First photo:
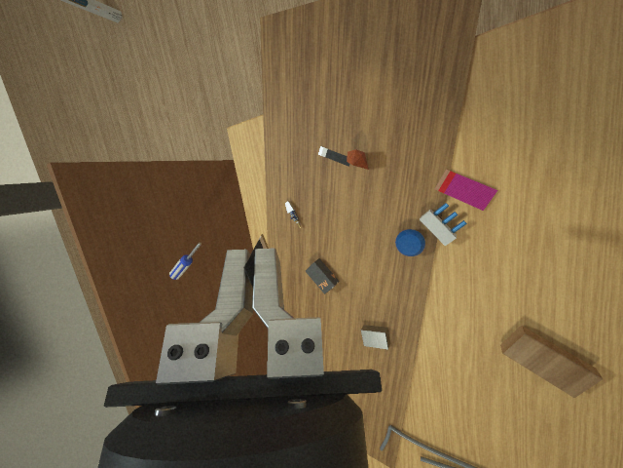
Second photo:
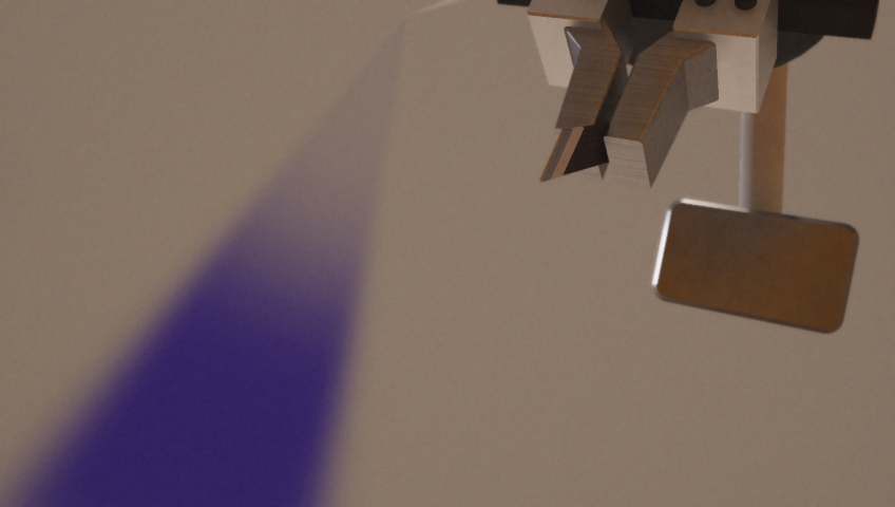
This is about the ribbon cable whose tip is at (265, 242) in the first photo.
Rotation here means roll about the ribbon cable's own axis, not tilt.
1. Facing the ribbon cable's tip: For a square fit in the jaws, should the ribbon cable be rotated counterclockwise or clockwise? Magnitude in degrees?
counterclockwise, 17 deg
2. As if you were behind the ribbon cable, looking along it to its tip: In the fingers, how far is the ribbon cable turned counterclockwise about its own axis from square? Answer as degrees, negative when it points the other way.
17
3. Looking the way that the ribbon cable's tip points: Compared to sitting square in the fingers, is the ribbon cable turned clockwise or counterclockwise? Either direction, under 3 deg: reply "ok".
counterclockwise
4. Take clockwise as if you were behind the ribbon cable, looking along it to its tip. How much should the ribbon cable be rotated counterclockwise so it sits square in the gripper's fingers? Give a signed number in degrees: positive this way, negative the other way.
-17
